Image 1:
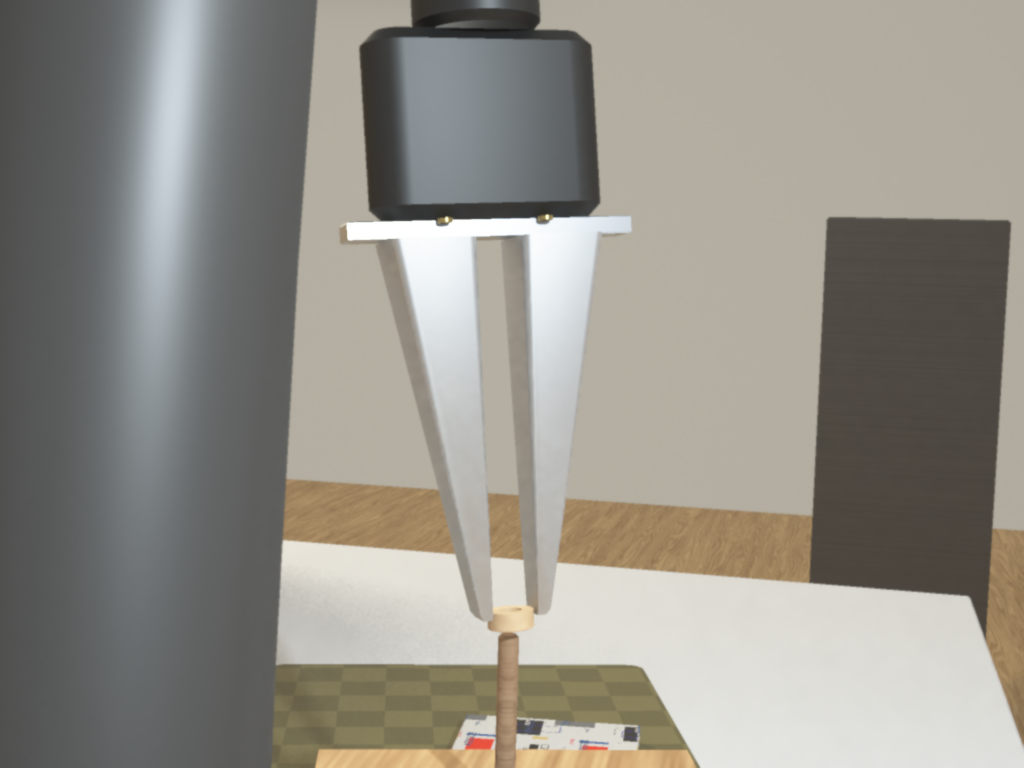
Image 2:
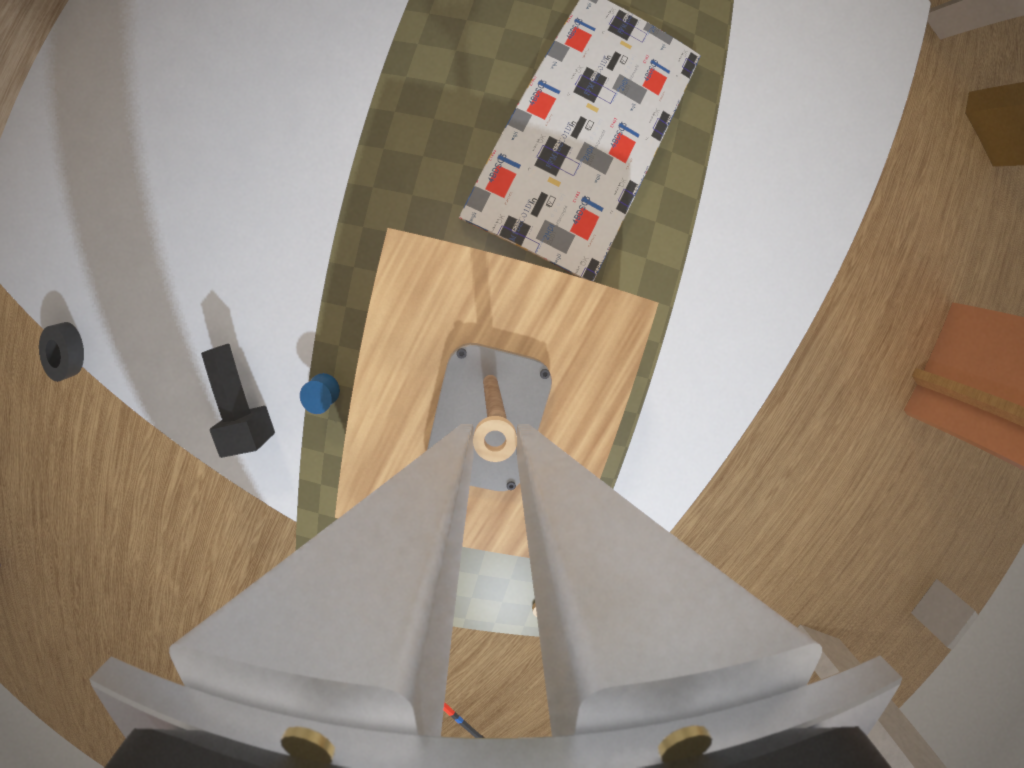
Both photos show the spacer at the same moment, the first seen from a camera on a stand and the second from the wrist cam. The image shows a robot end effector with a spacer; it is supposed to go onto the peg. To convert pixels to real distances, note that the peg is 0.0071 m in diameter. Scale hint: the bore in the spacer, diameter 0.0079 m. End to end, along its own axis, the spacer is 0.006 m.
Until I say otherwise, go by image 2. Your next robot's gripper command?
Tilt the spacer's back end 2.4° right and 5.9° farther from the camera, pivoting on its leading end. Move the spacer 1.8 mm right and 4.9 mm closer to the camera. Then push it straight on.
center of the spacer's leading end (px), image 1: [511, 627]
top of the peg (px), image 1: [508, 633]
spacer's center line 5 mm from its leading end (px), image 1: [510, 612]
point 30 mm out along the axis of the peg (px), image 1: [511, 545]
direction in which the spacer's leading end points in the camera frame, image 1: [0.06, 1.00, 0.02]
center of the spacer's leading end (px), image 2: [495, 436]
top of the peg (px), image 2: [497, 419]
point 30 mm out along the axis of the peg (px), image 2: [503, 452]
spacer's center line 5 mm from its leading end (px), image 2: [495, 440]
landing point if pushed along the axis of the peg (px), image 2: [494, 432]
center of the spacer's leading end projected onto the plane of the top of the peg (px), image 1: [510, 638]
